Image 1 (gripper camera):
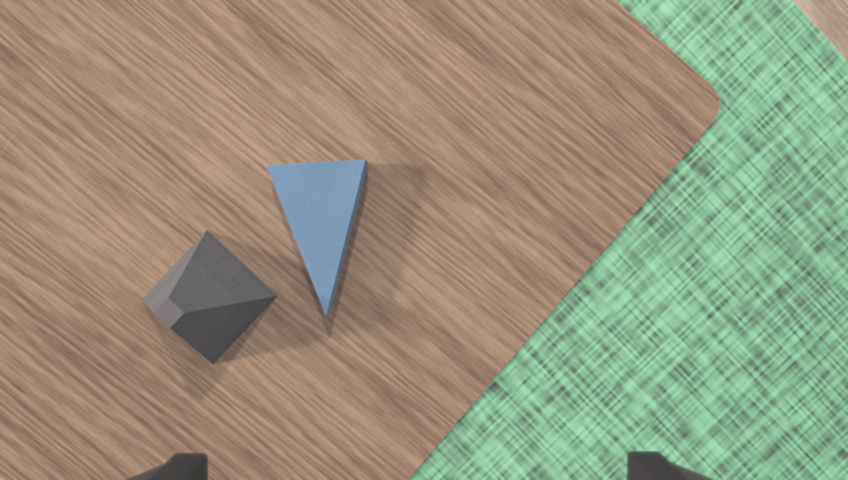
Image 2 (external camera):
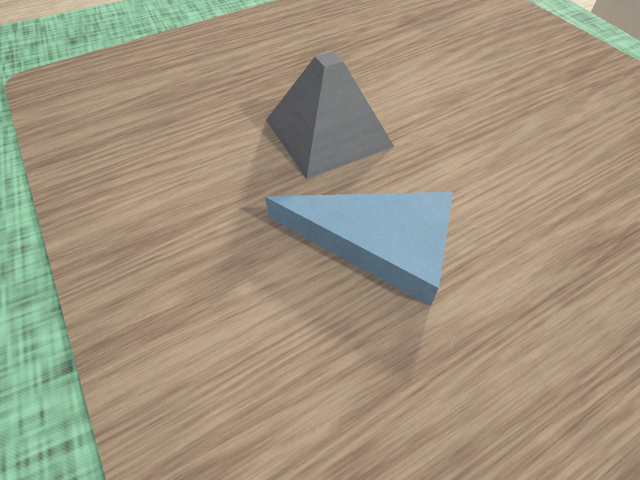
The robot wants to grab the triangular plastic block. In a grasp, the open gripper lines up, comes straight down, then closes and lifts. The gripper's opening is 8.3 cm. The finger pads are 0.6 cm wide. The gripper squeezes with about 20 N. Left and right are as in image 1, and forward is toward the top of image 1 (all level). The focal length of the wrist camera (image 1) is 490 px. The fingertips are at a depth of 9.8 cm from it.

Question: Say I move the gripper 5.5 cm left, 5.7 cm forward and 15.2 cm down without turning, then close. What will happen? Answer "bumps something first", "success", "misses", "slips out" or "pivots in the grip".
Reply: success

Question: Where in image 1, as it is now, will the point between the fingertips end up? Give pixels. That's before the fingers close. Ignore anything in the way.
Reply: (308, 206)

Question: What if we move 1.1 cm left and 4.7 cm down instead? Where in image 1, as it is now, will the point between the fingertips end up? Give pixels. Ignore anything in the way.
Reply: (379, 390)

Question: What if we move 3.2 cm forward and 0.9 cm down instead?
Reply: (418, 305)

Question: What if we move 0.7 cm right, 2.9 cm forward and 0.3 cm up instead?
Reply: (453, 329)
